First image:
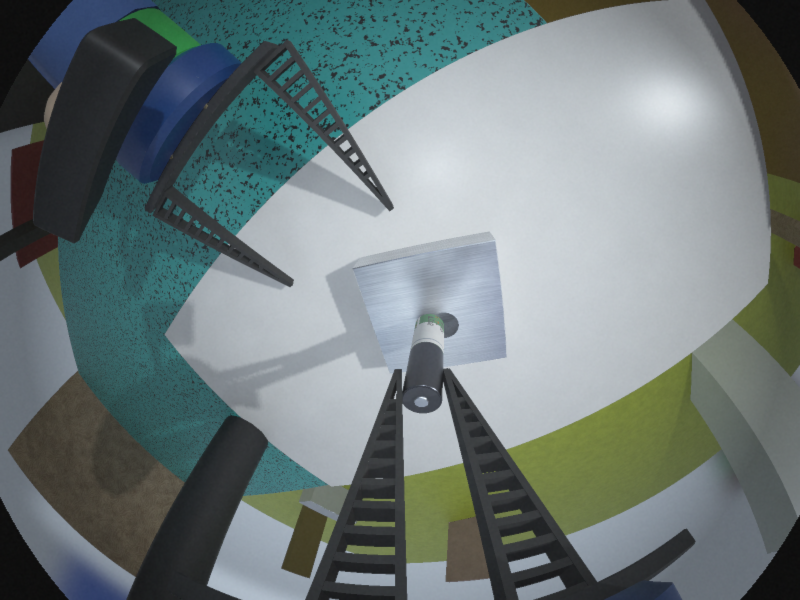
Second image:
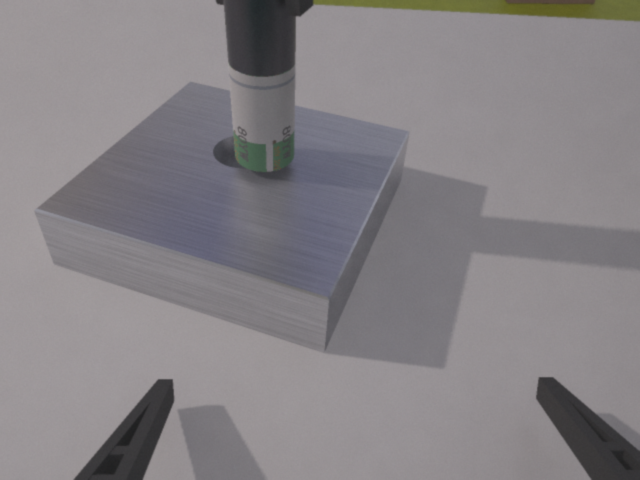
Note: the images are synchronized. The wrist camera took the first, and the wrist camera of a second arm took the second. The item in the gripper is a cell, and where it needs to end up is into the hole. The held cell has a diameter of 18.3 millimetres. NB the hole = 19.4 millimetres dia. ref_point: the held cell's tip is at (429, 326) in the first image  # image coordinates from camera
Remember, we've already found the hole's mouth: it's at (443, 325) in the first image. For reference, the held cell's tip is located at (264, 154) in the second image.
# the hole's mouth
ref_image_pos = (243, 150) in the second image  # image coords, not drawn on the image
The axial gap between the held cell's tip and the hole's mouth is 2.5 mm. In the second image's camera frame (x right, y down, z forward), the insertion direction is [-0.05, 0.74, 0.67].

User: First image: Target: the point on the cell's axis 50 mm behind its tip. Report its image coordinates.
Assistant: (424, 378)

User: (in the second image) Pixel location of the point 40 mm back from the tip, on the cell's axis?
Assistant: (260, 29)

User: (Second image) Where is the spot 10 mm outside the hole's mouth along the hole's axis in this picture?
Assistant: (242, 123)

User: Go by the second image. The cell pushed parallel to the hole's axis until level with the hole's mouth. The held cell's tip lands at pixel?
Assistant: (265, 161)

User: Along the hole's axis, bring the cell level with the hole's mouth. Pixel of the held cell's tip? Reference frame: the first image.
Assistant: (429, 324)

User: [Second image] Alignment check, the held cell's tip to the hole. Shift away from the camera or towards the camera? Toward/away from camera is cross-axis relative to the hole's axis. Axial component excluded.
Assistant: Away

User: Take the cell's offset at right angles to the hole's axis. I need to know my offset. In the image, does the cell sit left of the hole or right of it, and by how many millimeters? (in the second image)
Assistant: Right of it, 6.6 mm

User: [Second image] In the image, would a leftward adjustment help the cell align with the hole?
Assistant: Yes

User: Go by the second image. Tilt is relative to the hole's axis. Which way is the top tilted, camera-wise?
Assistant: Toward the camera.

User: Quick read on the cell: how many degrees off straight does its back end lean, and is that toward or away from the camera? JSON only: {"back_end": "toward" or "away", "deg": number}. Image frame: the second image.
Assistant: {"back_end": "toward", "deg": 2}

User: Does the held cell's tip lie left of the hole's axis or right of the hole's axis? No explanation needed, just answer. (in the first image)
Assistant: Left

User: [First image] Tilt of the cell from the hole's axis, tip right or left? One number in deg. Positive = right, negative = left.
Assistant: 1

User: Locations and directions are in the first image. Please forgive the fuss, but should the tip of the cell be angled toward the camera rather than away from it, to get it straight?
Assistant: Yes
